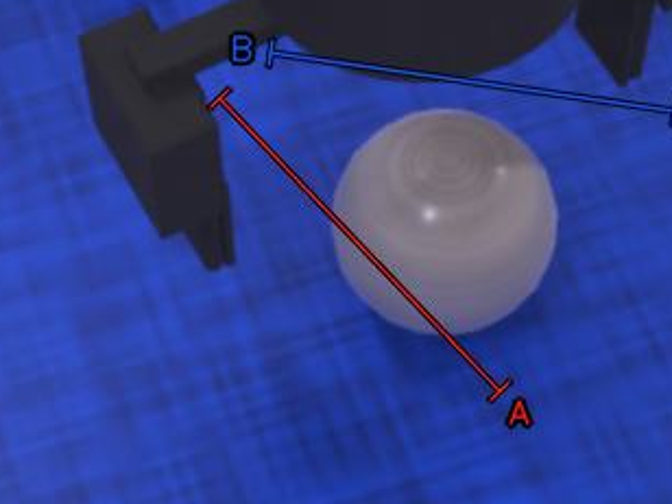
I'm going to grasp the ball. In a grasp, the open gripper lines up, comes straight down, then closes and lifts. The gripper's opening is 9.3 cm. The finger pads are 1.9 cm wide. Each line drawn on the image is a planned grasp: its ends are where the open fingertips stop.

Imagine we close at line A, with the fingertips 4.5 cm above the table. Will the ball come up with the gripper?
No.
